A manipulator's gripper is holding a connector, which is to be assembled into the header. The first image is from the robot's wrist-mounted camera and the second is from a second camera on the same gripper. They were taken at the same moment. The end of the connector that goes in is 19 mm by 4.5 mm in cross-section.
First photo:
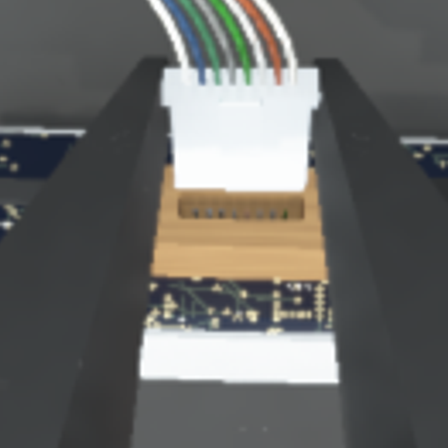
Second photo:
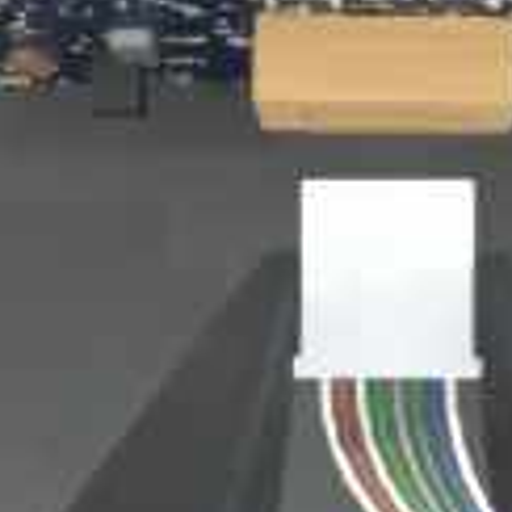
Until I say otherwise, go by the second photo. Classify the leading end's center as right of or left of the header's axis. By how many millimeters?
0.0 mm

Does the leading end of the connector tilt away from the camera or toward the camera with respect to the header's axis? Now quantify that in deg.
0°

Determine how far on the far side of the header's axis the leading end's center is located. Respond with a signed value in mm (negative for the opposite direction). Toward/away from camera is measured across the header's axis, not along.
0.0

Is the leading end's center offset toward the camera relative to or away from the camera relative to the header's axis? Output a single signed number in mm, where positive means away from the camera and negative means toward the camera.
0.0
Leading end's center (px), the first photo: [240, 177]
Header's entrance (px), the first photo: [240, 206]
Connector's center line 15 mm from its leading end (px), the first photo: [240, 114]
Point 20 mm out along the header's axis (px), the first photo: [240, 126]
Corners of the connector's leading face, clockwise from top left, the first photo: [177, 165], [303, 165], [304, 190], [176, 189]
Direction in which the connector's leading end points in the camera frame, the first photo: [0.00, 0.65, 0.76]
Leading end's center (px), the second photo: [387, 183]
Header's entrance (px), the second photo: [387, 117]
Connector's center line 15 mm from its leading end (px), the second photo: [387, 316]
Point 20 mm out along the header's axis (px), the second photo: [387, 291]
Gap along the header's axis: 7.8 mm
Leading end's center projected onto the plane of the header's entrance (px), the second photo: [387, 117]
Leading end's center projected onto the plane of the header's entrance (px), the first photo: [240, 206]
